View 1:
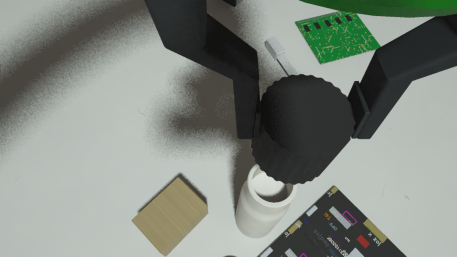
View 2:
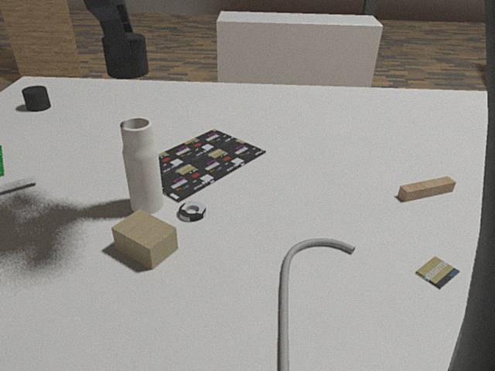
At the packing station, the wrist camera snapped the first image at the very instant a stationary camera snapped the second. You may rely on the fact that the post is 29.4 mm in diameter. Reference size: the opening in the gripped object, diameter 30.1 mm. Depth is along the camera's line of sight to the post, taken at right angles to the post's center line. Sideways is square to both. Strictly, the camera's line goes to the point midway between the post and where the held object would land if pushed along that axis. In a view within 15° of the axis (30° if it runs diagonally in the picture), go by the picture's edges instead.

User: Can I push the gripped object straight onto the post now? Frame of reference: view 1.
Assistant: Yes. It's lined up and straight, so slide it straight on.
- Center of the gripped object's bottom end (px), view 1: [290, 146]
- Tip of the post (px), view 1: [272, 182]
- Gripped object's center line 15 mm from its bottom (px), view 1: [297, 131]
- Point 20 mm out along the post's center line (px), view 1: [278, 169]
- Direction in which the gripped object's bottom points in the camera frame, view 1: [-0.04, 0.47, 0.88]
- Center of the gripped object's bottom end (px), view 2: [128, 72]
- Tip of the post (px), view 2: [136, 123]
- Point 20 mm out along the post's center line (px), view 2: [133, 103]
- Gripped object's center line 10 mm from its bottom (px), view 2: [126, 61]
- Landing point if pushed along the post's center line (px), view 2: [135, 123]
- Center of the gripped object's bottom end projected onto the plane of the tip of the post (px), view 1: [272, 181]
